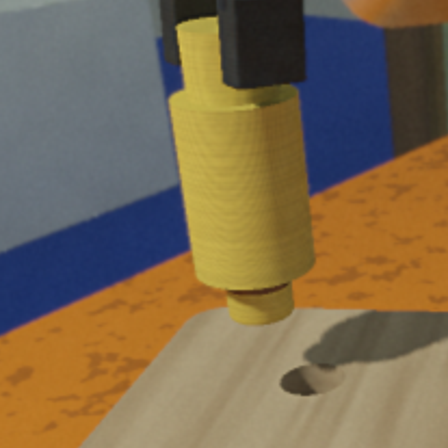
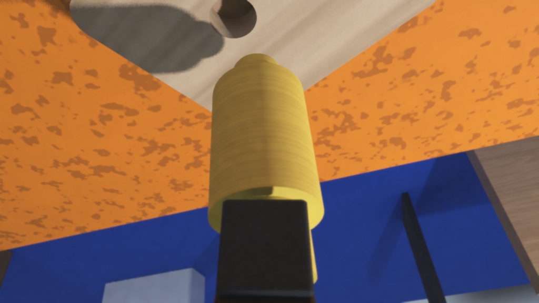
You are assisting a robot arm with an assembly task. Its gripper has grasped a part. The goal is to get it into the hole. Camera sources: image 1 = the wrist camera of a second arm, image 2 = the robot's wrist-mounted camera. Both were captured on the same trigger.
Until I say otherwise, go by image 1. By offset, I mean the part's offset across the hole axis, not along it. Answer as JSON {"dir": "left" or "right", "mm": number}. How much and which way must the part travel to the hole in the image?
{"dir": "right", "mm": 9.3}
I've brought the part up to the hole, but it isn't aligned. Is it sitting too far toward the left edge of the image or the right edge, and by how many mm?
The left edge, 9.3 mm
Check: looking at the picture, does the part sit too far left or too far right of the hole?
Too far left
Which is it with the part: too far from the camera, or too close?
Too far from the camera, 4.1 mm.
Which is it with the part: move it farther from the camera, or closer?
Move it closer to the camera, 4.1 mm.
